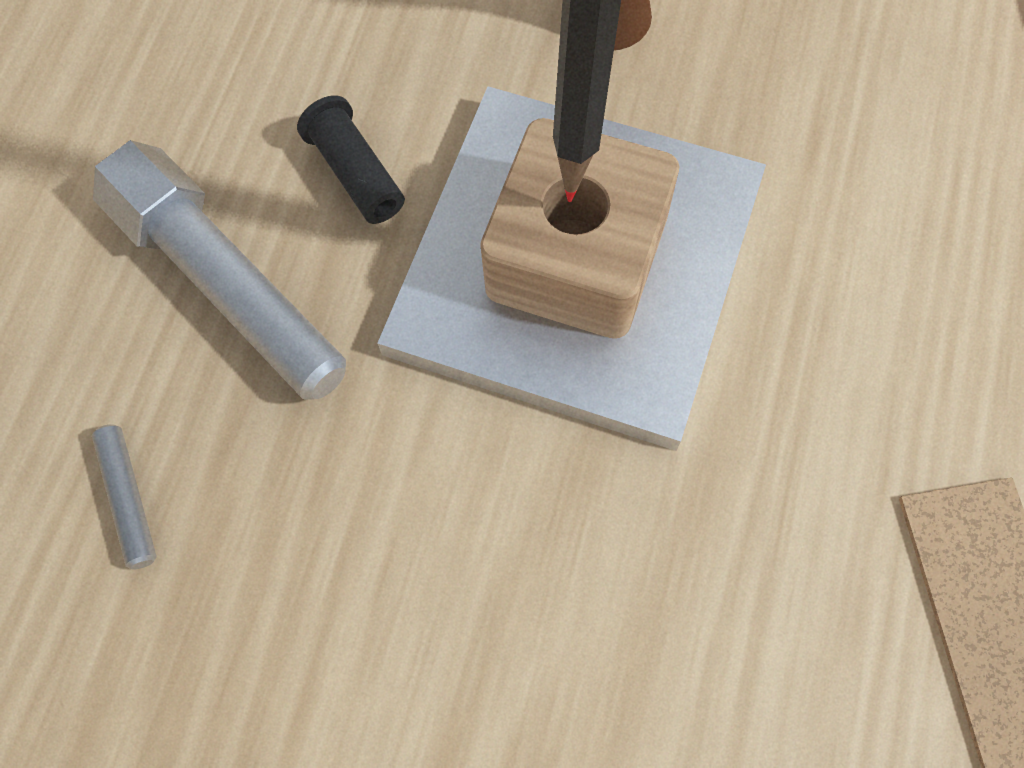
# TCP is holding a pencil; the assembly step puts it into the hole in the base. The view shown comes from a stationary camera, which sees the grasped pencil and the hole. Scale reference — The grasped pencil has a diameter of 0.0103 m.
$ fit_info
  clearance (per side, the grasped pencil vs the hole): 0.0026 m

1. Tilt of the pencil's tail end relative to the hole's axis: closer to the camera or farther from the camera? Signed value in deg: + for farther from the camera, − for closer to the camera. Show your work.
Bottom at (569, 199)
50 mm back along its center line: (585, 54)
If it were straight, that would be at (577, 59)
The difference has a component of 5.8 px farther from the camera
At about 4.48 px/mm, that's 5.8 / 4.48 = 1.3 mm
Its tail end leans asin(1.3 / 50) = 1° that way, so its bottom points closer to the camera
Answer: 1
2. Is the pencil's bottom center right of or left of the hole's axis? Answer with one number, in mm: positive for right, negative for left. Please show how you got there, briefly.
Bottom at (569, 199), hole at (575, 204)
Gap along the axis ≈ 4.4 mm
Pushed straight in, it lands at (569, 209)
Its miss has a component of 5.9 px left
Scale that way ≈ 4.25 px/mm
Offset = 5.9 / 4.25 = 1.4 mm
Answer: -1.4
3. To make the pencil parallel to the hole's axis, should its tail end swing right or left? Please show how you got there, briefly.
Bottom at (569, 199)
50 mm back along its center line: (585, 54)
If it were straight, that would be at (577, 59)
The difference has a component of 7.3 px right
At about 5.43 px/mm, that's 7.3 / 5.43 = 1.3 mm
Its tail end leans asin(1.3 / 50) = 1° that way, so its bottom points left
Answer: Left
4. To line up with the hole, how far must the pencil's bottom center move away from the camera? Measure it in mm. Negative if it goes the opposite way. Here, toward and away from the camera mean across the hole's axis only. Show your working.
Bottom at (569, 199), hole at (575, 204)
Gap along the axis ≈ 4.4 mm
Pushed straight in, it lands at (569, 209)
Its miss has a component of 5.6 px closer to the camera
Scale that way ≈ 3.73 px/mm
Offset = 5.6 / 3.73 = 1.5 mm
Answer: 1.5
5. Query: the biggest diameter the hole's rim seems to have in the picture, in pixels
65 px
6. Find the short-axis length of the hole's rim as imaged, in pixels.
57 px
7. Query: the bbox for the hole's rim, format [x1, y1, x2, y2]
[542, 176, 608, 233]
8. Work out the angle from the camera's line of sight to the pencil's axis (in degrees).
32°
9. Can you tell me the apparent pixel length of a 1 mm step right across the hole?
4.2
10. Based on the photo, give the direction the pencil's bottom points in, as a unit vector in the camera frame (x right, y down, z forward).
[-0.01, 0.37, 0.93]
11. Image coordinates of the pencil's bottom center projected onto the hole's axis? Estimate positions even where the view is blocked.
(576, 194)
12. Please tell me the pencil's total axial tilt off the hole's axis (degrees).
2°
